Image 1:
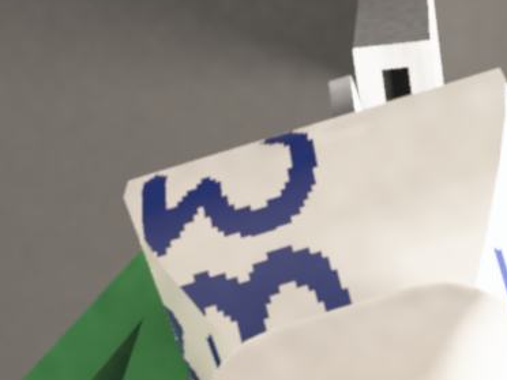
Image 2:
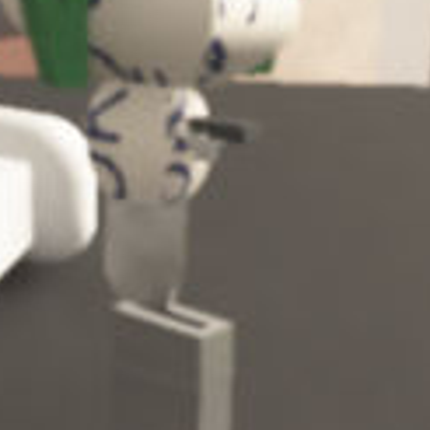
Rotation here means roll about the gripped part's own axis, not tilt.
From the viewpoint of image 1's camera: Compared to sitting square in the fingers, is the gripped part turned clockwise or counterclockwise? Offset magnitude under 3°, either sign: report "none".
Counterclockwise
